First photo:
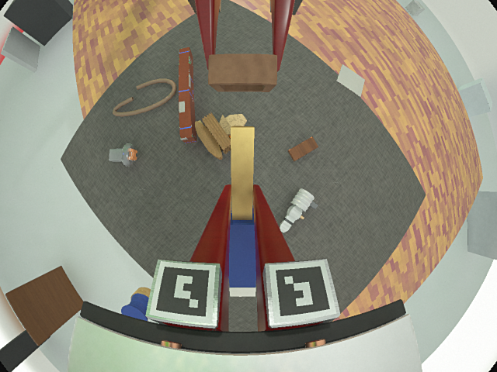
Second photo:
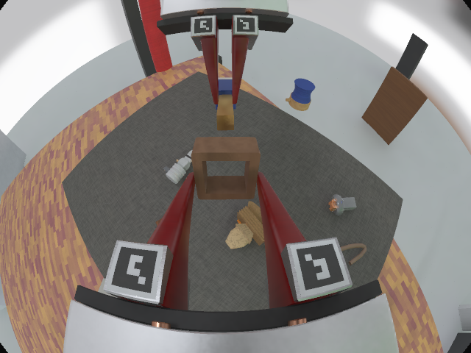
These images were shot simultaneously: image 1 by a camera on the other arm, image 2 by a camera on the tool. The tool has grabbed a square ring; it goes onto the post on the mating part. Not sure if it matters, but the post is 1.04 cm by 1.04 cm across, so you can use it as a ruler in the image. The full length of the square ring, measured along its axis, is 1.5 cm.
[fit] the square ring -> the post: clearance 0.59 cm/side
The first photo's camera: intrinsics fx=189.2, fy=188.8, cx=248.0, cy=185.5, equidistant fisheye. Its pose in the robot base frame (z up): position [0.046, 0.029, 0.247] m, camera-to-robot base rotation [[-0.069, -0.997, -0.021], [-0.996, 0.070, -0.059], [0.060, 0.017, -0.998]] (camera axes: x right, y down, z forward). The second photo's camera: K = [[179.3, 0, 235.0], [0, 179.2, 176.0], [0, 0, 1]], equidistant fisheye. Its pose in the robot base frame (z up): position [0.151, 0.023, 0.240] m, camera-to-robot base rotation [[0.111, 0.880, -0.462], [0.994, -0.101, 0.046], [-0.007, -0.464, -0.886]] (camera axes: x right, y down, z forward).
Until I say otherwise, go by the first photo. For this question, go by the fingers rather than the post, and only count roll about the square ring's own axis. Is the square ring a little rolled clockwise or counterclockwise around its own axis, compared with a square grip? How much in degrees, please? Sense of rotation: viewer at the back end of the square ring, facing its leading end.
0.0 degrees
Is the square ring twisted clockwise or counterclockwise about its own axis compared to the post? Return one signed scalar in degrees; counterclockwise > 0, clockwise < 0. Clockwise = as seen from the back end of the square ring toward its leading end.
-1.4
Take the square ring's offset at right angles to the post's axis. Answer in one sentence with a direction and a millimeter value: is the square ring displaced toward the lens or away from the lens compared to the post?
It is displaced 14.2 mm away from the lens.
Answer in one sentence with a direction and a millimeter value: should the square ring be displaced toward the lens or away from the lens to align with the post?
It should be displaced 14.2 mm toward the lens.
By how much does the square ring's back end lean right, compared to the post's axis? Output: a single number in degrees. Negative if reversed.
0.0
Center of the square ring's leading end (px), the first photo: (243, 88)
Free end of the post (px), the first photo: (242, 126)
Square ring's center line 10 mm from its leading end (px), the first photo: (243, 70)
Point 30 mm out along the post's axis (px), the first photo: (243, 64)
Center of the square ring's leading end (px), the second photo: (225, 161)
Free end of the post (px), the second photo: (225, 122)
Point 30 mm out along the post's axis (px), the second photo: (225, 149)
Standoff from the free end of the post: 20.5 mm
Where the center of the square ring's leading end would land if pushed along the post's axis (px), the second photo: (225, 142)
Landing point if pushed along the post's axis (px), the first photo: (242, 125)
